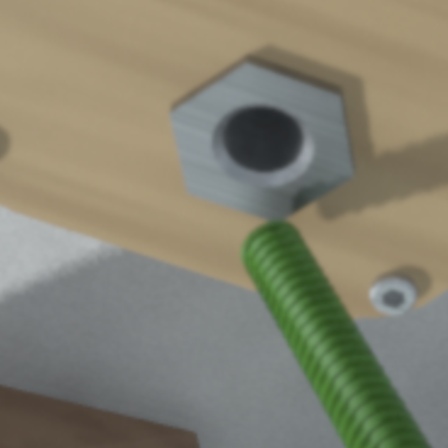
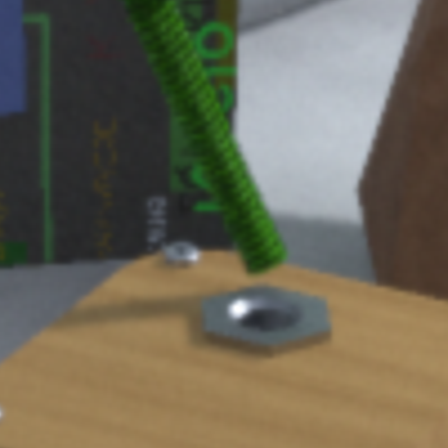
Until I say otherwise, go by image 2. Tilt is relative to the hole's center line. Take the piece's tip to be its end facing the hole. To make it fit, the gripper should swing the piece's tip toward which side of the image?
Left

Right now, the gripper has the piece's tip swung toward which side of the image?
Right

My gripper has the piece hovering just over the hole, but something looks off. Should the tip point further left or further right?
Further left.

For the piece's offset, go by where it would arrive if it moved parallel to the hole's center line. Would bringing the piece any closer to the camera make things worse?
No

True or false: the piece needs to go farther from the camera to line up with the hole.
False

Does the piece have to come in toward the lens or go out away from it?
in

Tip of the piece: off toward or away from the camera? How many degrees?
Toward, 3°

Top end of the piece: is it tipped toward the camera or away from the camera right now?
away

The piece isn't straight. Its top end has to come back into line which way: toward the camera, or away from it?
toward
